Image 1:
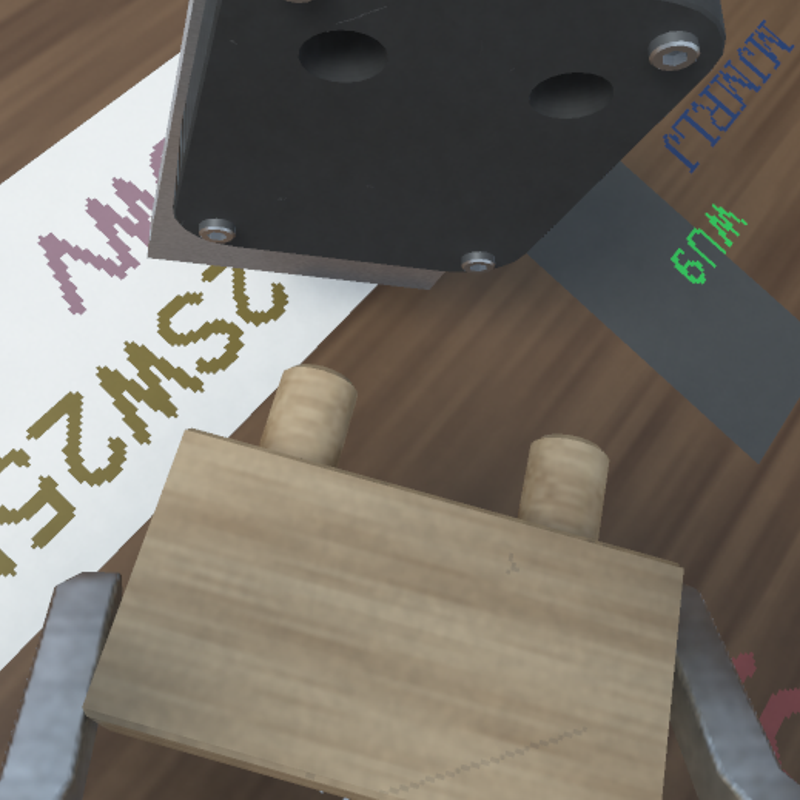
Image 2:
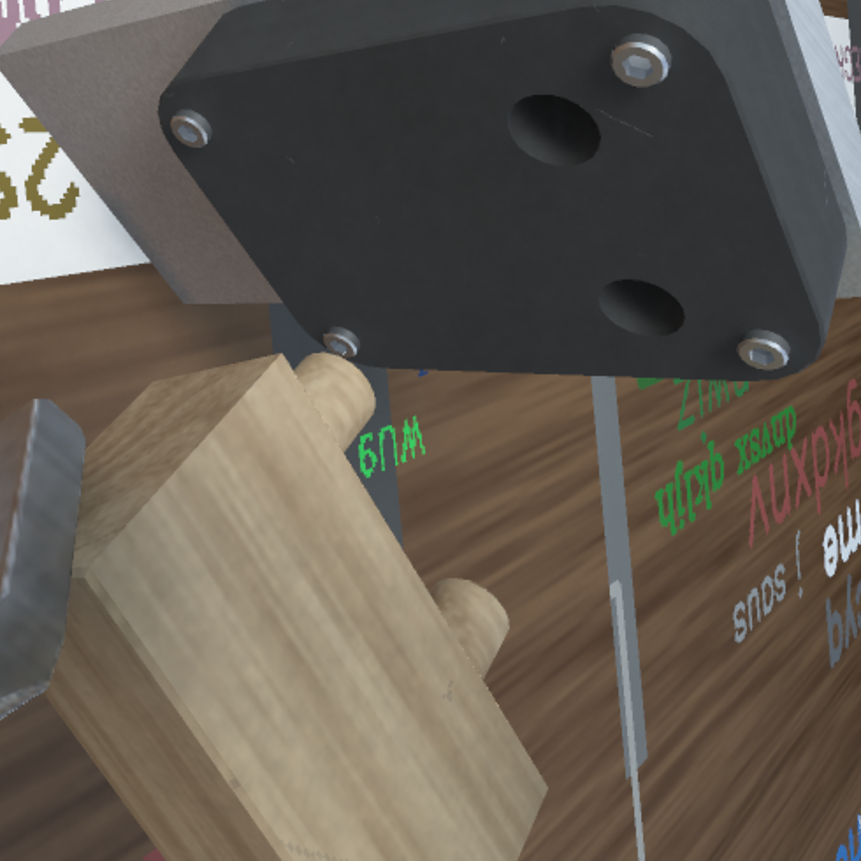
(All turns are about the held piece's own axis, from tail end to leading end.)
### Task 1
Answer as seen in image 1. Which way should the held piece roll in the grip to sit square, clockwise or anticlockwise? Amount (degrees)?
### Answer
0.0°
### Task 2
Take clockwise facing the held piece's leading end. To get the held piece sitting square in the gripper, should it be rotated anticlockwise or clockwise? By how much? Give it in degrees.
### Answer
0.0°
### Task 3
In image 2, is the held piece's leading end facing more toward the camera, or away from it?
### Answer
Away
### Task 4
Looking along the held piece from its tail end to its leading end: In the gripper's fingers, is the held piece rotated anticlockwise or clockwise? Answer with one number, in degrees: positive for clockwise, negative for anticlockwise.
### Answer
0.0
